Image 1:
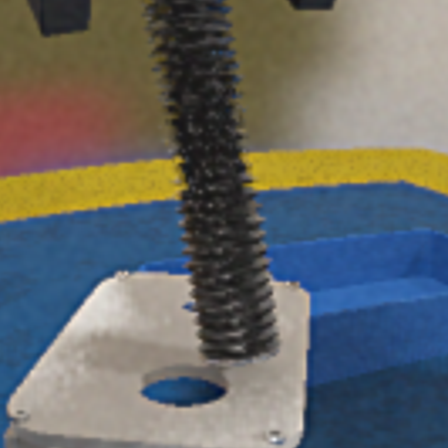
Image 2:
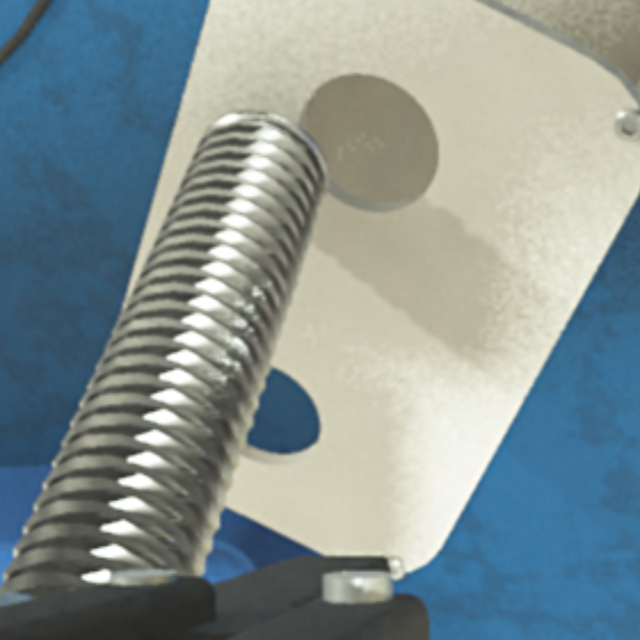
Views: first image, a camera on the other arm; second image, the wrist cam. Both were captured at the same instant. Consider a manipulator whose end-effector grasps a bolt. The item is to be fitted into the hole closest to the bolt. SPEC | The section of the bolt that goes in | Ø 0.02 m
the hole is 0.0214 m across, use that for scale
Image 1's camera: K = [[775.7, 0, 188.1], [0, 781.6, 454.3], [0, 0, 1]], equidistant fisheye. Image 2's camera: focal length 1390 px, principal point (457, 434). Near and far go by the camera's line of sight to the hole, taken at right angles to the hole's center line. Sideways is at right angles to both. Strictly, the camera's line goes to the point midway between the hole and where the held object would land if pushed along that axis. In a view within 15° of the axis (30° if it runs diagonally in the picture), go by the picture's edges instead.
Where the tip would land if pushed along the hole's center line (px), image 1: (240, 374)
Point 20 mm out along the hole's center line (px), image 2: (320, 206)

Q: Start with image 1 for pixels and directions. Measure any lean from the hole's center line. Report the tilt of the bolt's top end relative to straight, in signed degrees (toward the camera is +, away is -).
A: -8°

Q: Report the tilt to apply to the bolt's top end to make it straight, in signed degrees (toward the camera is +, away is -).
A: +8°
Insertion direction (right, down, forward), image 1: [0.00, 0.85, 0.52]
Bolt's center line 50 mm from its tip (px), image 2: (168, 411)

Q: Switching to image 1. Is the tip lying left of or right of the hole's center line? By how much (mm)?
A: Right, 13.1 mm

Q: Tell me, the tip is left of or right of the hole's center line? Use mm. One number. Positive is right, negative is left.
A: 13.1

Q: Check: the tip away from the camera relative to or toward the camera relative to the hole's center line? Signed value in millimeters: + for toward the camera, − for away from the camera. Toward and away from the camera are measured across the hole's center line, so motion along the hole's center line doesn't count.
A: -6.4

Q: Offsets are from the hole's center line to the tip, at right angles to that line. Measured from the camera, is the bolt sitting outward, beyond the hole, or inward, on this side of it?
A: Outward
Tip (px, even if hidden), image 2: (264, 165)
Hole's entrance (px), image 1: (183, 384)
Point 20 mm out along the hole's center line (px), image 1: (183, 302)
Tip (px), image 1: (240, 355)

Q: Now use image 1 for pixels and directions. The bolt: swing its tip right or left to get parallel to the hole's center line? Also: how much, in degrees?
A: Left, 10°
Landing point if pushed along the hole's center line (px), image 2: (276, 151)
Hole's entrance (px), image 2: (367, 145)
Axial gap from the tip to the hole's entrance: 4.8 mm
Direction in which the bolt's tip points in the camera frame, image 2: [0.13, -0.72, 0.68]
